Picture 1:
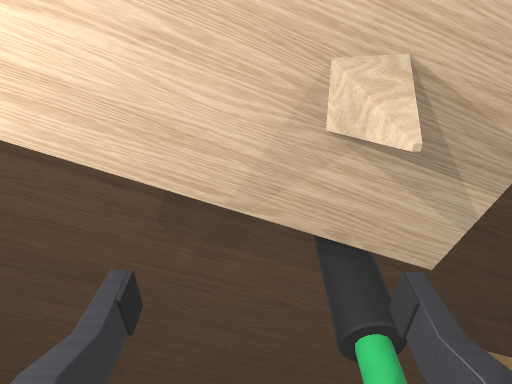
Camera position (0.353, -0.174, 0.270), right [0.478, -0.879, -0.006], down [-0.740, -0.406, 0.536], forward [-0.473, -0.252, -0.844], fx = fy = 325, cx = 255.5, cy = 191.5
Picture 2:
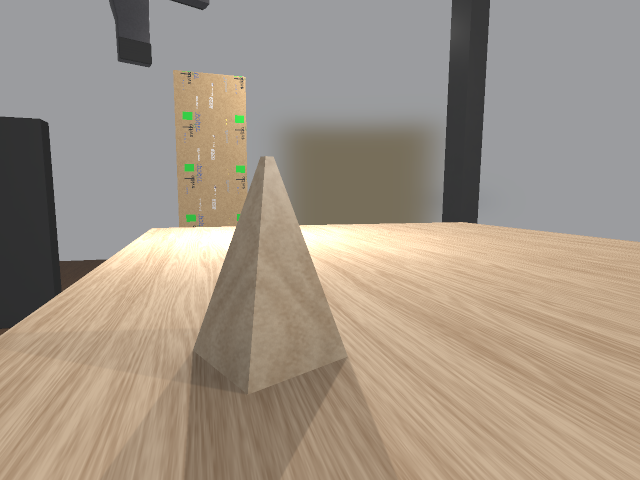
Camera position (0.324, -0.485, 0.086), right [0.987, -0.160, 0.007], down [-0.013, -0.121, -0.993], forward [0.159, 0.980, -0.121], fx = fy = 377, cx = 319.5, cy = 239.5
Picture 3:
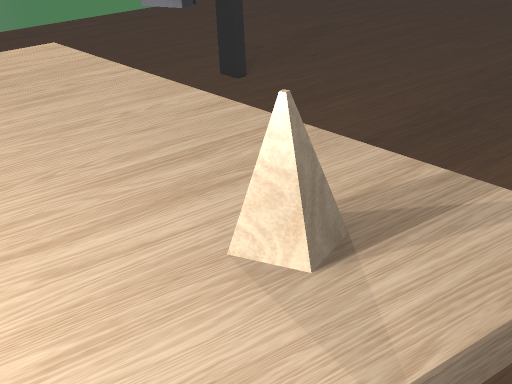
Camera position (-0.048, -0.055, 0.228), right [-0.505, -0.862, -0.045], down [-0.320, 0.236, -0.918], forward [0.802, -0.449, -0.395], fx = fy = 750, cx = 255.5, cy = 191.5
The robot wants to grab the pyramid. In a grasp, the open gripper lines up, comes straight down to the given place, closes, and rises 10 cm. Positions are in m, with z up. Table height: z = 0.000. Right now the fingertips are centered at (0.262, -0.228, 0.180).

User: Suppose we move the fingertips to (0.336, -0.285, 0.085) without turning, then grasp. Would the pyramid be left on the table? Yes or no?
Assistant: No

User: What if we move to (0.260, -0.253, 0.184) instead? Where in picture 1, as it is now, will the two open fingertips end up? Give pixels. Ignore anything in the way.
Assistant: (192, 318) and (440, 320)

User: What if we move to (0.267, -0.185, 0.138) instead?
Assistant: (82, 185) and (300, 186)

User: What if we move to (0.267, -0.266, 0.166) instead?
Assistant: (230, 286) and (453, 288)

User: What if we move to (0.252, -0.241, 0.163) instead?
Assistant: (170, 283) and (389, 285)

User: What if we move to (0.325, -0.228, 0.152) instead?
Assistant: (210, 136) and (477, 138)

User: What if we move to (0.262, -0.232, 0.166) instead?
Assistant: (158, 267) and (391, 269)

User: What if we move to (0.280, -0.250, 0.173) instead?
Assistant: (209, 269) and (459, 271)

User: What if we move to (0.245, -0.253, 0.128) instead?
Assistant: (198, 250) and (376, 252)
